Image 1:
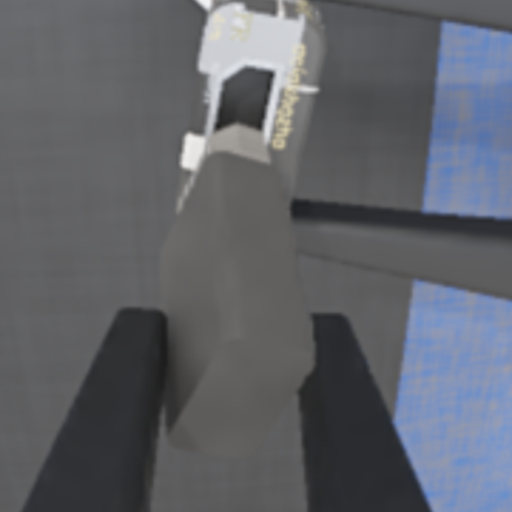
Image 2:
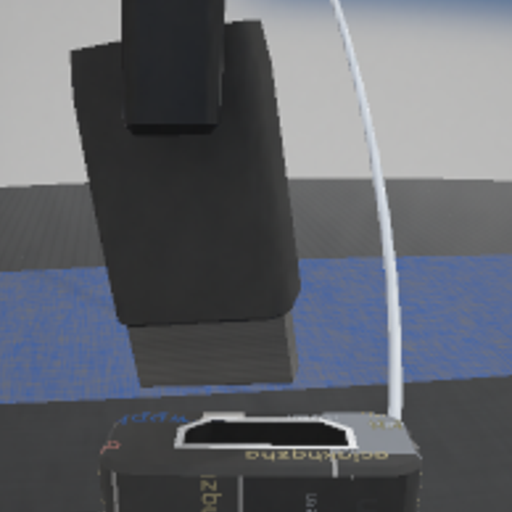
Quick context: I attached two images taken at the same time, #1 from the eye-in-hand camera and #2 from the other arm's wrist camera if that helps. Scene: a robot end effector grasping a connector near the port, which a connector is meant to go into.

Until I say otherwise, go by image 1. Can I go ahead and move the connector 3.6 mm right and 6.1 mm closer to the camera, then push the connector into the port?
Not yet. Tilt the connector's rear end 6° left and 9° closer to the camera, pivoting on its tip. Turn it 12° counterclockwise, as seen from its rear end. Then make that move, and guide it straight in.
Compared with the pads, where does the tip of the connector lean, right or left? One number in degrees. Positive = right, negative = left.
-5
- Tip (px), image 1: (215,177)
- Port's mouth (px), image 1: (239,126)
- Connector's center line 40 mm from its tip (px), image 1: (232,351)
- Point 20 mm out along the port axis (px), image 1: (237,177)
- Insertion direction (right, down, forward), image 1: [-0.04, -0.42, 0.91]
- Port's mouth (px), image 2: (265,432)
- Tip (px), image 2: (221,373)
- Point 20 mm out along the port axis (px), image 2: (267,300)
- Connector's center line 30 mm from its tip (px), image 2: (187,173)
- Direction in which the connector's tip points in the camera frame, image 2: [0.13, 0.91, 0.39]
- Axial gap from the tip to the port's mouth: 8.3 mm
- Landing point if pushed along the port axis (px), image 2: (222,424)
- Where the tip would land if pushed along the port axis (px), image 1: (217,156)
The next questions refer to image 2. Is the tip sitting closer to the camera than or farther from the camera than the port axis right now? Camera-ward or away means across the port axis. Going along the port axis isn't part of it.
Farther
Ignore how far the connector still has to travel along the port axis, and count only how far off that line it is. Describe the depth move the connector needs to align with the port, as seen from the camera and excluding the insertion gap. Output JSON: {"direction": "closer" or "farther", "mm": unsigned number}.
{"direction": "closer", "mm": 3.0}
